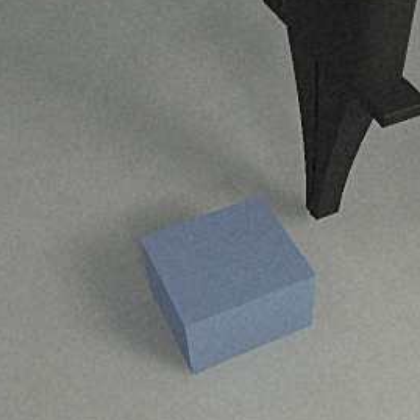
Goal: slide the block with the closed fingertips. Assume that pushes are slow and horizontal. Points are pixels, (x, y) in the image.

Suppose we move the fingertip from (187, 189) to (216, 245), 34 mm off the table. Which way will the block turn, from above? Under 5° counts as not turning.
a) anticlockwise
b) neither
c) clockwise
b
